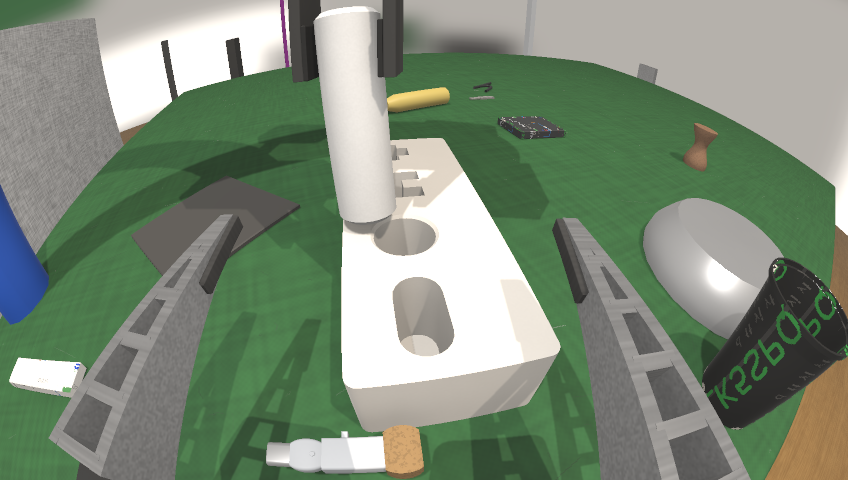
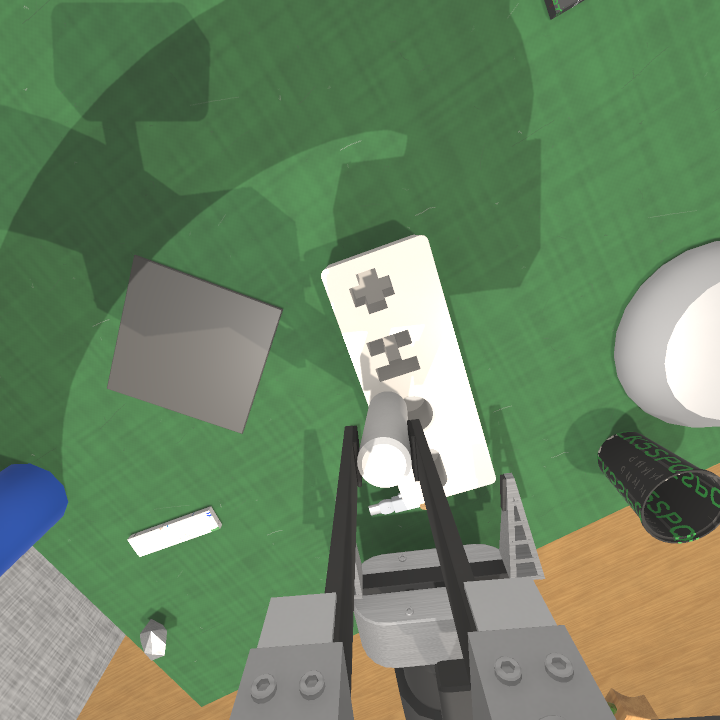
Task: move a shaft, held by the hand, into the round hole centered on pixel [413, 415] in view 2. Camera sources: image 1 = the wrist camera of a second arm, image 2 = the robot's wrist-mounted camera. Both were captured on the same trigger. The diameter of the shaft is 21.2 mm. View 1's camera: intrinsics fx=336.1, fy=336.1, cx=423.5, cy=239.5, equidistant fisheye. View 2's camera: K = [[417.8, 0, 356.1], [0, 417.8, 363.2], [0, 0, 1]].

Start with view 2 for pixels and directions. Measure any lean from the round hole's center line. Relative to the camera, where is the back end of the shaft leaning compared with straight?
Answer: Toward the camera

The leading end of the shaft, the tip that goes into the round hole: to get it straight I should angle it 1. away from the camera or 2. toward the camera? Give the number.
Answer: 2

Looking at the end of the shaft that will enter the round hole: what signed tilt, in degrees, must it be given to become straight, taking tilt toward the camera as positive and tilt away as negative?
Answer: 7.3°

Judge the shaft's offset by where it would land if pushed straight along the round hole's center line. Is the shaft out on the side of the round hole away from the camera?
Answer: No

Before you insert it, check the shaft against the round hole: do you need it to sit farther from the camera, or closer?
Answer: Farther

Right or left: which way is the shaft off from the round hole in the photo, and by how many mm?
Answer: Left, 13.2 mm

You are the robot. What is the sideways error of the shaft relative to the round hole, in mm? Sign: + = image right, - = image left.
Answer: -13.2 mm

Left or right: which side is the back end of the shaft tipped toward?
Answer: Left
